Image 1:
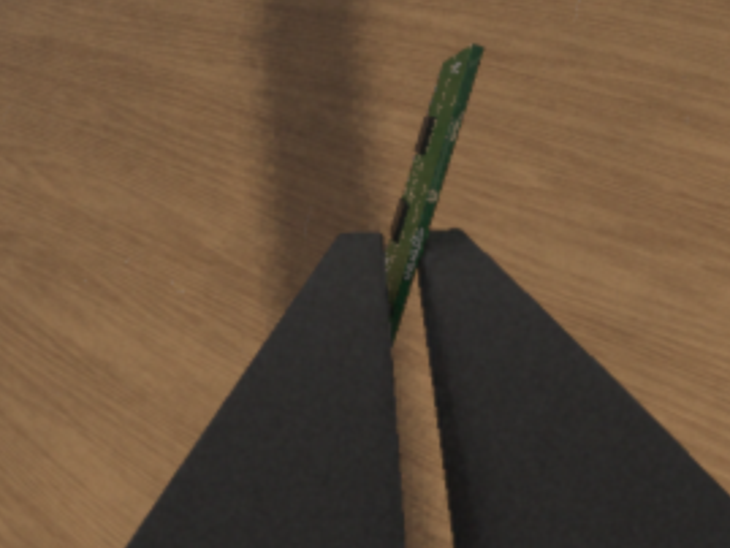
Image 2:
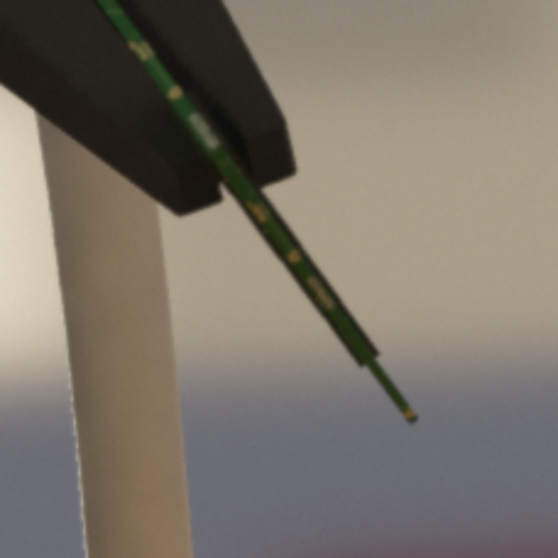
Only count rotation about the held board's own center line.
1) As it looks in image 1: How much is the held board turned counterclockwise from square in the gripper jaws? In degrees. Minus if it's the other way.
-19.0
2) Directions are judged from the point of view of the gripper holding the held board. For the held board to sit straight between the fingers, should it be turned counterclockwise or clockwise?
counterclockwise
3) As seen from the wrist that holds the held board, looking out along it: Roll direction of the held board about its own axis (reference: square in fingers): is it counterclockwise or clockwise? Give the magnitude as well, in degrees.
clockwise, 19.0°
